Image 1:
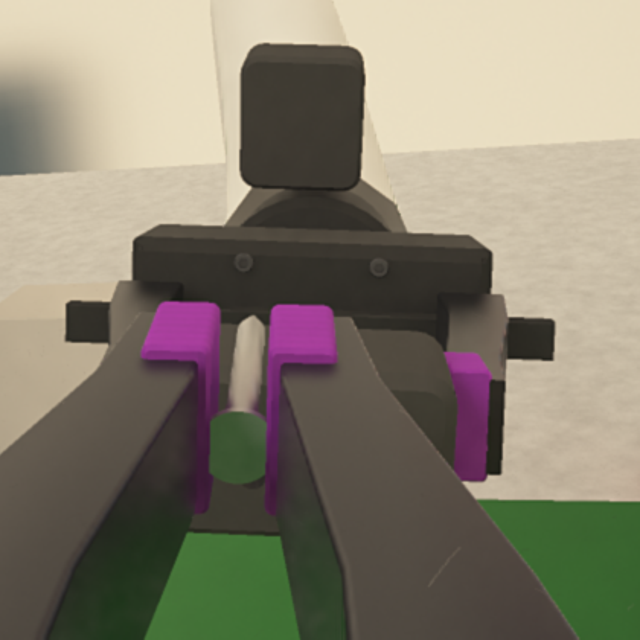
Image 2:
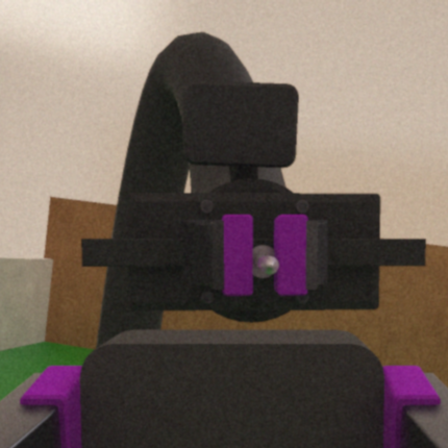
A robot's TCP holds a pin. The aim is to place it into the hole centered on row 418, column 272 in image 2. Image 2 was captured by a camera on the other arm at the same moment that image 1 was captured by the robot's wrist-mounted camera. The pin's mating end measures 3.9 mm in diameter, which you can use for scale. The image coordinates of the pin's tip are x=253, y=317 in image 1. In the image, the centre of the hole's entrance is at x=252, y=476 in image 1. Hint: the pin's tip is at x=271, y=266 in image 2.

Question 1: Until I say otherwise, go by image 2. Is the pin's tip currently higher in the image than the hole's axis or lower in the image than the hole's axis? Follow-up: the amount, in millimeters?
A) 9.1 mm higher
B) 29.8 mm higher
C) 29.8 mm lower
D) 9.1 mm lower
B
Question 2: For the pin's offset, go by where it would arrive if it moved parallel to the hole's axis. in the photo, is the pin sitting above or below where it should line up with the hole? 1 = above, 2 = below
1
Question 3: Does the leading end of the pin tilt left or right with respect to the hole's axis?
Right
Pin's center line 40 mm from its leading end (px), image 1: x=238, y=444
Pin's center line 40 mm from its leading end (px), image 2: x=262, y=261
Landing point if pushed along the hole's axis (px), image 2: x=271, y=267
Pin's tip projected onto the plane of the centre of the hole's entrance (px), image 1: x=257, y=299
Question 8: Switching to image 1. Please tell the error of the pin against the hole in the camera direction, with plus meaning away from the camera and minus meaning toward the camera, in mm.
-29.5 mm
